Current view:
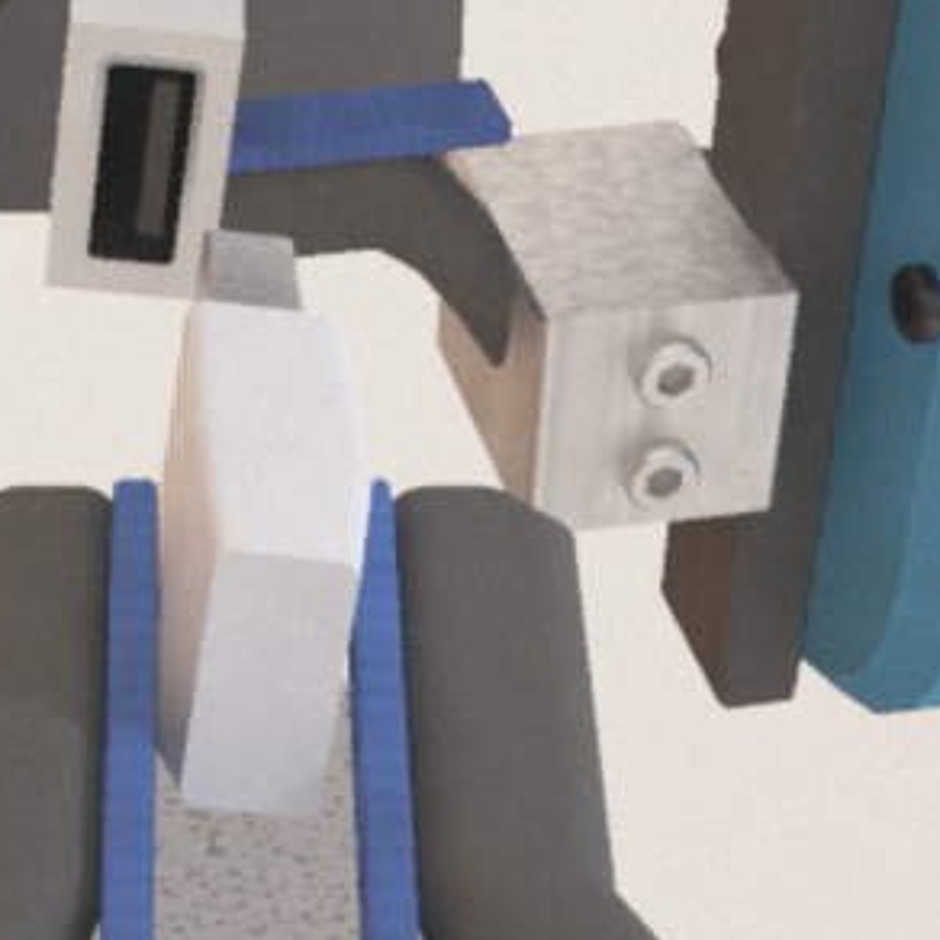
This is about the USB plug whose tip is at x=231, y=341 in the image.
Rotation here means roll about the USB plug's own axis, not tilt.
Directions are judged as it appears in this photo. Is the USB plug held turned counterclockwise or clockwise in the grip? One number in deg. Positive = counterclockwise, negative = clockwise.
-8.1
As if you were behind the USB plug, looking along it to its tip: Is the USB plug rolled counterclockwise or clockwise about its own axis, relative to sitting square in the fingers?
clockwise
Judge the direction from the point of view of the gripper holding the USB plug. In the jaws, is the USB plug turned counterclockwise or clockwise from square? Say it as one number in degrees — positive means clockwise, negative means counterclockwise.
8.1
